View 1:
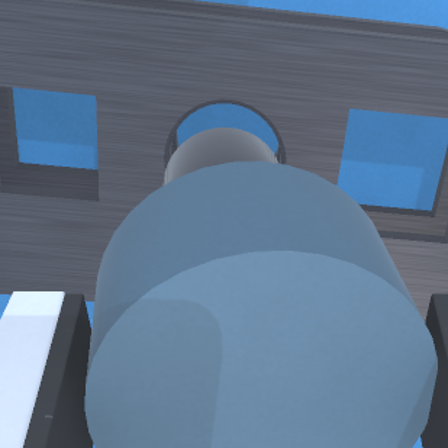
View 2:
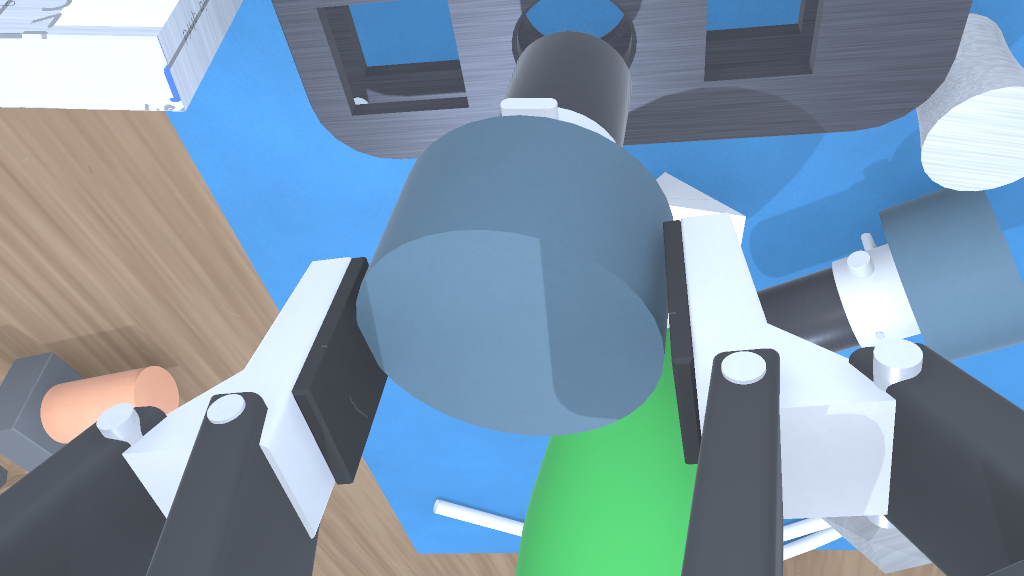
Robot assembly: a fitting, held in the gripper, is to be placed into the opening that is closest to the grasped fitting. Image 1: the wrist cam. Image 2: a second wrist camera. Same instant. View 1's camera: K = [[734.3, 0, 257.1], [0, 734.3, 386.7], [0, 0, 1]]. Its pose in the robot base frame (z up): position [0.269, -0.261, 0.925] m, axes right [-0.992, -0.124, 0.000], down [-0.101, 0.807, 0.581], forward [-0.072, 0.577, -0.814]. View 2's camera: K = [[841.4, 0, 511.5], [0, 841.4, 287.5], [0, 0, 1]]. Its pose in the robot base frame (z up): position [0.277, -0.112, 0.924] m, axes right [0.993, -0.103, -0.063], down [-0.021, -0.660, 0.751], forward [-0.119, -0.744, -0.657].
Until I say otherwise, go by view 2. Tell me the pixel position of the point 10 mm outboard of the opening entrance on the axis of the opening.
(573, 74)
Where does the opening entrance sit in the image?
(573, 46)
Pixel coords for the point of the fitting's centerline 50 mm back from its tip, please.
(528, 259)
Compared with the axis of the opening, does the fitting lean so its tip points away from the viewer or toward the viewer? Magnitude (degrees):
Away, 2°
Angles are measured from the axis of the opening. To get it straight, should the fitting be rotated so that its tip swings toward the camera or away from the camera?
Toward the camera
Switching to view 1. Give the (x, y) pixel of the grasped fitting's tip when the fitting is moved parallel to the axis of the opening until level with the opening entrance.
(225, 163)
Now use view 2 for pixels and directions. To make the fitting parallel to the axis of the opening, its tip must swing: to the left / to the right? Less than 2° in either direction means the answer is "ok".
Left
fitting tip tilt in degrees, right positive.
7
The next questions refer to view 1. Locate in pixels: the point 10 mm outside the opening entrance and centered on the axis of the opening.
(223, 179)
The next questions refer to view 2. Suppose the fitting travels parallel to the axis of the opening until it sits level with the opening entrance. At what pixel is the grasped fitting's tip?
(573, 46)
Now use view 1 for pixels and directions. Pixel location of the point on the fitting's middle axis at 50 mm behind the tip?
(250, 328)
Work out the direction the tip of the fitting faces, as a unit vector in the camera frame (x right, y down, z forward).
[-0.11, -0.63, 0.77]
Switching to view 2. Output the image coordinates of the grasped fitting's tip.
(572, 82)
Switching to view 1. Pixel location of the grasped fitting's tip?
(223, 184)
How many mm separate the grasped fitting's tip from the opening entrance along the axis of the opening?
13 mm
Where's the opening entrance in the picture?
(225, 163)
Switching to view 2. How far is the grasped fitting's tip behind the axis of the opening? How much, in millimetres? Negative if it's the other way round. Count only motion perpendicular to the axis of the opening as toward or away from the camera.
0
